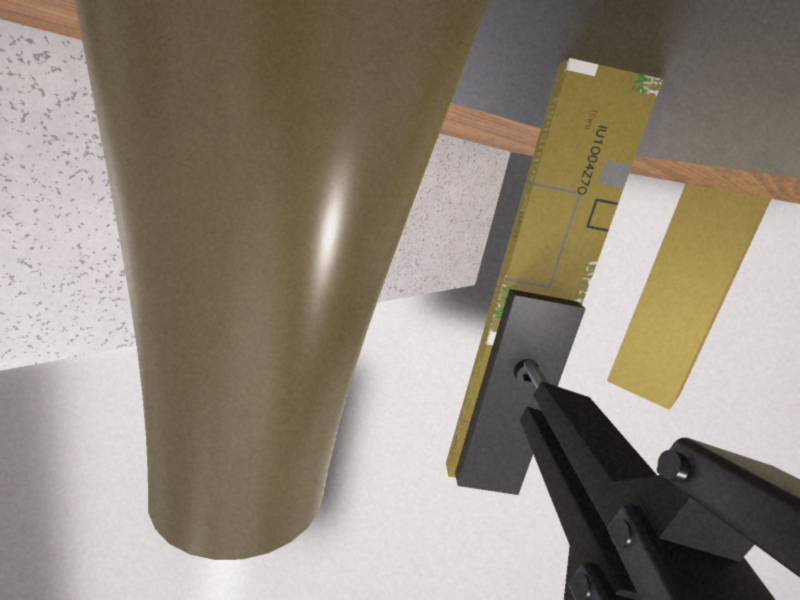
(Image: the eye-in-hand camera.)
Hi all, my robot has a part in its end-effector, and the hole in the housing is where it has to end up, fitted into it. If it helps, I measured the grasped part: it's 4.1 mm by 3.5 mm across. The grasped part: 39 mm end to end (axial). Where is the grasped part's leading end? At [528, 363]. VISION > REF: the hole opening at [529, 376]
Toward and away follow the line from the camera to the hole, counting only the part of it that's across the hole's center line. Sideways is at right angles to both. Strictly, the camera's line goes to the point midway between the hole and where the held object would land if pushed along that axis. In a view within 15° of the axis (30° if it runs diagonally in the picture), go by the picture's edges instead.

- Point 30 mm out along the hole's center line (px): [562, 428]
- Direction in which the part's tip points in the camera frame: [0.00, -0.36, 0.93]
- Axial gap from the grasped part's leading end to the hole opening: 1.6 mm
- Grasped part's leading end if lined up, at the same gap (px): [531, 378]
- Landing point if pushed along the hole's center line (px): [527, 361]

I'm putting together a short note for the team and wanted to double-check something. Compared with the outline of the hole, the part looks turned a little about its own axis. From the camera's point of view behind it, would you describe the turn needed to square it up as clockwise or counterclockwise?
Counterclockwise

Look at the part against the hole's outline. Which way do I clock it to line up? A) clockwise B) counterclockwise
B

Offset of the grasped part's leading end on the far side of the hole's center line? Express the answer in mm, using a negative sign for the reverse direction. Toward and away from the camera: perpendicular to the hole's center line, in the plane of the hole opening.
-5.4

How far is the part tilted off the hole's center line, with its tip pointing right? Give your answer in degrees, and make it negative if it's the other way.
1

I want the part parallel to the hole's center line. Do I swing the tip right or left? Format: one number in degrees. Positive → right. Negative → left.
-1
